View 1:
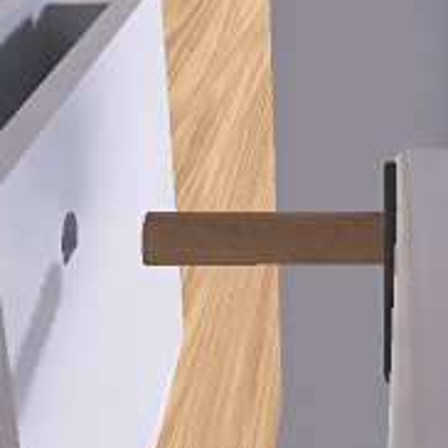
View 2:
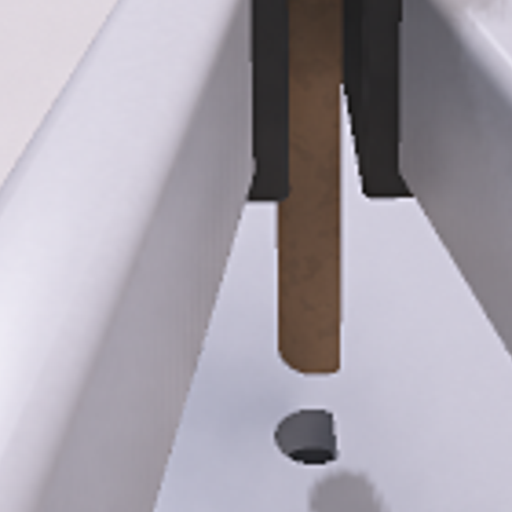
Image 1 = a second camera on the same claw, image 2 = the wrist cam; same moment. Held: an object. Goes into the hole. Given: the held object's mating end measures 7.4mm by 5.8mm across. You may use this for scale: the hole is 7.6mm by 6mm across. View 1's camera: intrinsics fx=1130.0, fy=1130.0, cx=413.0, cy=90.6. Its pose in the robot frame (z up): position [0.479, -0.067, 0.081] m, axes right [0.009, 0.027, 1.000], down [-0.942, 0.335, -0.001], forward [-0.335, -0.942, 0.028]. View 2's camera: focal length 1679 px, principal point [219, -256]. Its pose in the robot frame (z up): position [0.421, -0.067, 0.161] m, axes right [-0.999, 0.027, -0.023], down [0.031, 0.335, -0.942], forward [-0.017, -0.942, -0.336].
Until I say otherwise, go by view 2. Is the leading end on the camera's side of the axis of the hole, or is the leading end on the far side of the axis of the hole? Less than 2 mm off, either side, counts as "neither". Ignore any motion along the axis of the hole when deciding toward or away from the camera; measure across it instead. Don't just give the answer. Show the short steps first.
View 2: leading end at [316, 349], hole at [313, 436]
View 1: leading end at [147, 240], hole at [70, 240]
Let g be the gap along the axis, d the offset away from view 2's camera, and s the offset to the right in view 2
s ≈ 0.4 mm
In view 2 it looks 7.8 mm out along the axis: 0.74 g + 0.67 d = 7.8
In view 1 it looks 9.7 mm out along the axis: 0.97 g + 0.24 d + 0.1 s = 9.7
Solving: g = 9.7 mm, d = 0.9 mm
Answer: neither
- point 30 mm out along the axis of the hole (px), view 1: [301, 239]
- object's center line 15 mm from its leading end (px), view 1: [262, 239]
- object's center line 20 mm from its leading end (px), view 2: [315, 173]
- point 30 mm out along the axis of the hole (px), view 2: [311, 176]
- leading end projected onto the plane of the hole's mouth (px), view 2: [316, 430]
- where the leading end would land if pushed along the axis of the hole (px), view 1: [71, 240]
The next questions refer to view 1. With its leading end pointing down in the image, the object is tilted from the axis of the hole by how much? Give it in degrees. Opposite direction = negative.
0
